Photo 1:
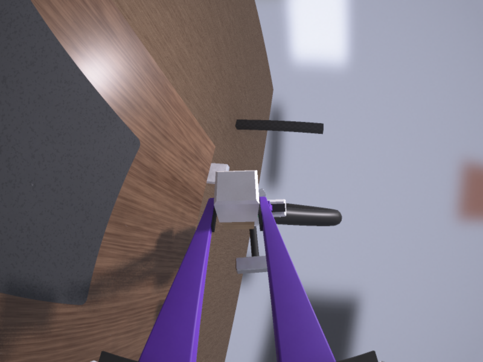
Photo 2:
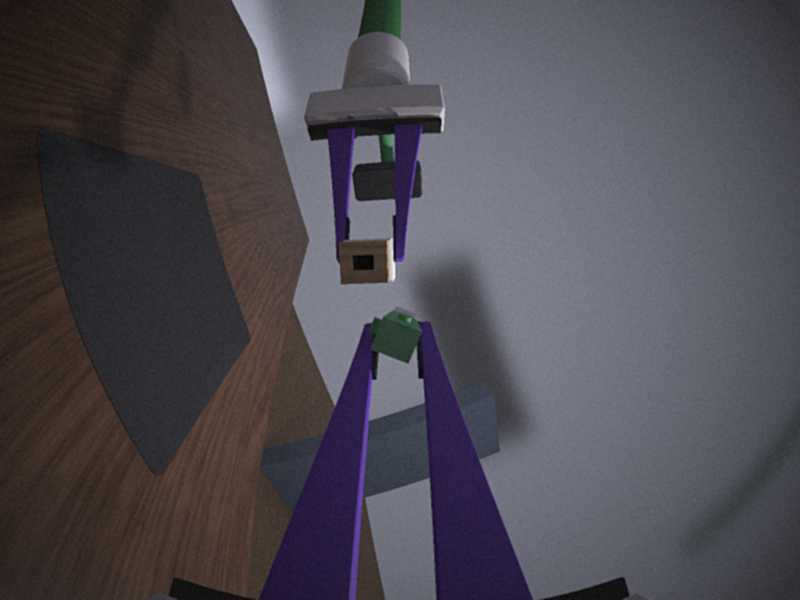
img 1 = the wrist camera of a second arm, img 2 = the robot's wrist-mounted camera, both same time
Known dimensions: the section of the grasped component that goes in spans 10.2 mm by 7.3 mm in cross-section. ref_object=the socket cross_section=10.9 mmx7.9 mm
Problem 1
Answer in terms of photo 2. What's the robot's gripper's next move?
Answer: Tilt the grasped component's rear end 3° right, pivoting on its leading end. Roll it 23° counterclockwise, as seen from its rear end. Shift the grasped component 20 mm left and 26 mm up in the image. Then push it straight in.
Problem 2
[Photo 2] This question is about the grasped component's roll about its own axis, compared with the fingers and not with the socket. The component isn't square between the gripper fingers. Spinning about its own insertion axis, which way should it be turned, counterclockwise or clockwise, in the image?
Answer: counterclockwise
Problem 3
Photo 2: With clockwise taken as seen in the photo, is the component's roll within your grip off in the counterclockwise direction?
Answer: No
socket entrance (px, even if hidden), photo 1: (238, 217)
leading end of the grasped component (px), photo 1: (259, 192)
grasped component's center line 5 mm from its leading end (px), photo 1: (259, 195)
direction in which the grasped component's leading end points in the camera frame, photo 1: [0.02, -0.53, -0.85]
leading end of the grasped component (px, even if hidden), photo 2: (403, 316)
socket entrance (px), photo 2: (363, 262)
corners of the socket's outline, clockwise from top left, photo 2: (352, 255), (373, 254), (374, 269), (353, 270)
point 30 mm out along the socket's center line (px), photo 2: (354, 265)
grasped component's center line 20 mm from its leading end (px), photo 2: (400, 325)
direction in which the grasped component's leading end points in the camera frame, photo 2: [0.07, -0.16, 0.99]
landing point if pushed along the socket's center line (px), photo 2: (403, 313)
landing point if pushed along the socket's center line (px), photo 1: (260, 189)
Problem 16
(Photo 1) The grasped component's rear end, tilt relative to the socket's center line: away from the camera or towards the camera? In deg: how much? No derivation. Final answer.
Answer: 0°
